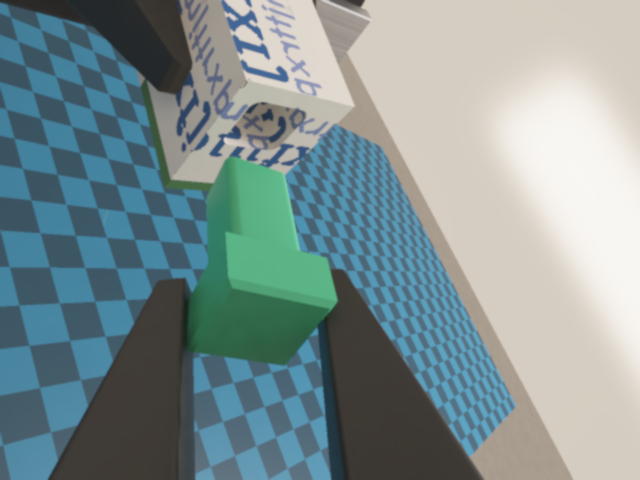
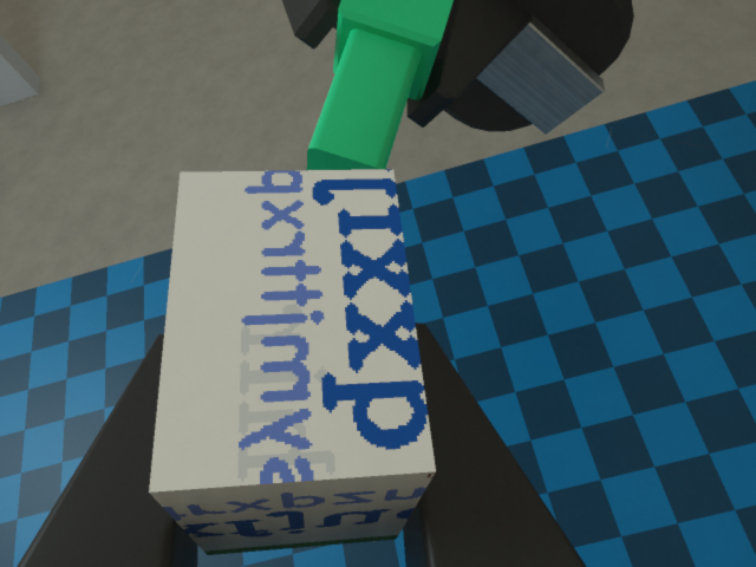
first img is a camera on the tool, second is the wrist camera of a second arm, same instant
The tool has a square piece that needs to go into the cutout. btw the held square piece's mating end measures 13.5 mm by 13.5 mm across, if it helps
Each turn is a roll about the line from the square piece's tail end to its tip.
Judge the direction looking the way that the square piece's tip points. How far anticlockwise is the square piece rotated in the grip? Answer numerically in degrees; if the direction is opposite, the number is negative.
-26.5

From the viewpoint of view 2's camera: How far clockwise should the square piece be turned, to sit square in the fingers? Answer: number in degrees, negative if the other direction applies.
26.5

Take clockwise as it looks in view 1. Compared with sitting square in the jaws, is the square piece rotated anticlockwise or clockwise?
Clockwise

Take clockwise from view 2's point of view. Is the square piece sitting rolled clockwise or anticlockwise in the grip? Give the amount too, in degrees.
26.5 degrees anticlockwise
